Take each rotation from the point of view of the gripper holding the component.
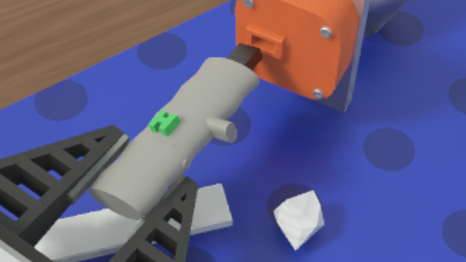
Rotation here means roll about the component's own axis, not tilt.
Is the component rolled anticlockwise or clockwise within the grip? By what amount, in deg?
anticlockwise, 30 degrees
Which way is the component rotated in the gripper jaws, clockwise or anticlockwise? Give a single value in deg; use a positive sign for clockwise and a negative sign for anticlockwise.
-30
